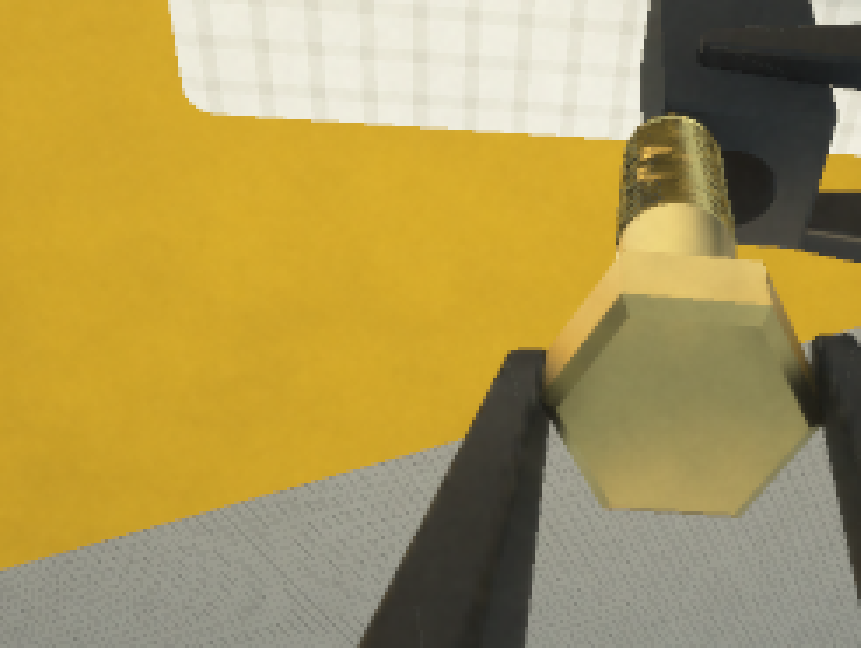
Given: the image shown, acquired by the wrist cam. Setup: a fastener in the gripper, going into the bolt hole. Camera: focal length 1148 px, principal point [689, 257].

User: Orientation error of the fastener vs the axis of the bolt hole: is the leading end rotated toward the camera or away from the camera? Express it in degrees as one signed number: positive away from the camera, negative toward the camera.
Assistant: 17

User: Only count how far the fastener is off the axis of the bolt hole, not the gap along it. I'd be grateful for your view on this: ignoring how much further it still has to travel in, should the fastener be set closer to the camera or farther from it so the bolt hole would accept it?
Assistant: farther

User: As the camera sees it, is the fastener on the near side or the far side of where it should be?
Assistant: the near side

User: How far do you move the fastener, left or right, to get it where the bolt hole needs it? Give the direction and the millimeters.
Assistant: 10.9 mm right

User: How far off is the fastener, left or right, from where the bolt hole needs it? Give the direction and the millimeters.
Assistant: 10.9 mm left
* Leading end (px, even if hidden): [672, 160]
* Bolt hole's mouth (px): [728, 189]
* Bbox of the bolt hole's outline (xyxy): [679, 150, 776, 227]
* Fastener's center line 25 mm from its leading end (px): [674, 207]
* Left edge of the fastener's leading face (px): [626, 164]
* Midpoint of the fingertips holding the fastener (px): [682, 359]
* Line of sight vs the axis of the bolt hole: 38 deg
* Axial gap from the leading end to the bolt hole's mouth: 4.2 mm
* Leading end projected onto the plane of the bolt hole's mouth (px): [671, 147]
